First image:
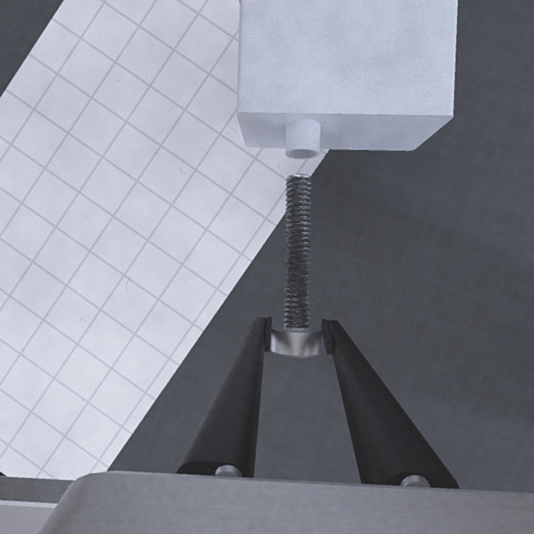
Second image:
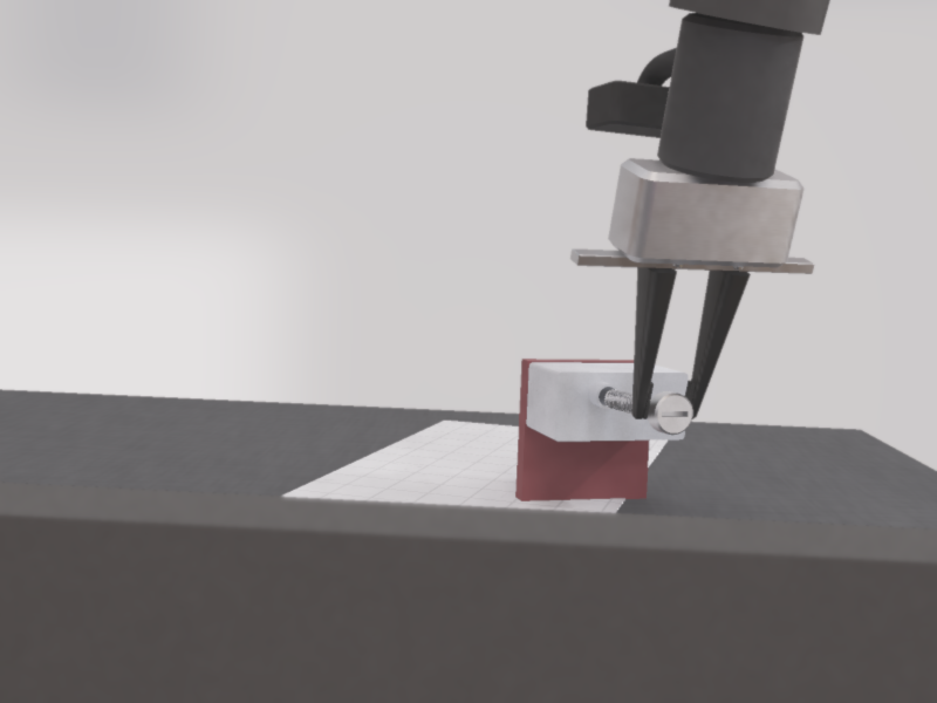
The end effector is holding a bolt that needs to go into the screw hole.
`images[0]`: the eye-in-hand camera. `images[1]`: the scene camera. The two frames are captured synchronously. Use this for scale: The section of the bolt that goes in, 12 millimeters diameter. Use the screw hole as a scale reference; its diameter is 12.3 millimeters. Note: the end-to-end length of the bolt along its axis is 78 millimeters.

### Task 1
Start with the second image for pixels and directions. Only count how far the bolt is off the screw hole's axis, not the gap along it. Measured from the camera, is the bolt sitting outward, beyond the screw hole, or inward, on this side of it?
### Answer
Inward
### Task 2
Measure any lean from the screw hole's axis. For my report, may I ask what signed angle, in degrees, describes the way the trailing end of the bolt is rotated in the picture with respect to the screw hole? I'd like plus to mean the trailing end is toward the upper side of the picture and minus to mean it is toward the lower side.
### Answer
+2°
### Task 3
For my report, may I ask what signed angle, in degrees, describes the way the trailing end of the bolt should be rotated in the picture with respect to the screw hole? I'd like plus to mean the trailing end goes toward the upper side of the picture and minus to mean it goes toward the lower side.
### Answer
-2°
